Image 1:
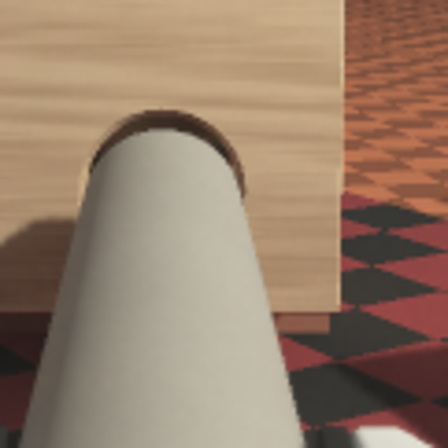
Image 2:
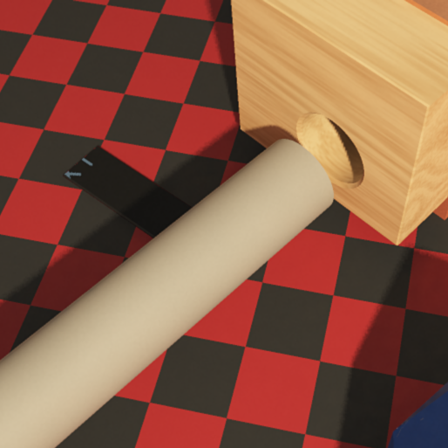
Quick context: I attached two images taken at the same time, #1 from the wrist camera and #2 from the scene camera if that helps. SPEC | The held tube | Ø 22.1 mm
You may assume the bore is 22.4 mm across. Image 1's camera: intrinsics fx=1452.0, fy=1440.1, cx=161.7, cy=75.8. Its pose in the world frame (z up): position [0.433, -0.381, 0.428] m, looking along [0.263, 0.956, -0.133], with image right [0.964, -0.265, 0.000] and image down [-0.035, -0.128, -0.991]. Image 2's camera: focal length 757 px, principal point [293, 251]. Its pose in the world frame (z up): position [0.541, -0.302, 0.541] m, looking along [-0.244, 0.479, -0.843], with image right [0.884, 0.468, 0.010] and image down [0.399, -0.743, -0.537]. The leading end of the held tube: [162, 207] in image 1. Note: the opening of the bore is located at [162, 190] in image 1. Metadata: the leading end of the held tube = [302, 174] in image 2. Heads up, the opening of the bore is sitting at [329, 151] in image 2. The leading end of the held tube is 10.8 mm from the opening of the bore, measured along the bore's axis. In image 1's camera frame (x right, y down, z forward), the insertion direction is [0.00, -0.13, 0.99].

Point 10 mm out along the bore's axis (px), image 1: [162, 205]
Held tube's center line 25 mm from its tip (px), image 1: [162, 251]
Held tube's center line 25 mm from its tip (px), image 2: [234, 231]
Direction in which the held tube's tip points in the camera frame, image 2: [0.68, -0.61, 0.40]
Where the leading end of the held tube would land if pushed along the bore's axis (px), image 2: [329, 151]
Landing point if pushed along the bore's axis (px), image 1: [162, 191]

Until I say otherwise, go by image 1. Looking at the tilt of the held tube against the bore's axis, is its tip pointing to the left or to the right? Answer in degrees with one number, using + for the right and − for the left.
0

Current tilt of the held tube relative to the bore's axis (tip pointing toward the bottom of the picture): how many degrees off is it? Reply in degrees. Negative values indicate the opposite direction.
0

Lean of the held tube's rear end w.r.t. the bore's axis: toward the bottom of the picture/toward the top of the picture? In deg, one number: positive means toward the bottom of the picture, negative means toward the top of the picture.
0

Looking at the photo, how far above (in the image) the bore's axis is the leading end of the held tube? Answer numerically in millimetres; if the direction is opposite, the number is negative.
-0.1
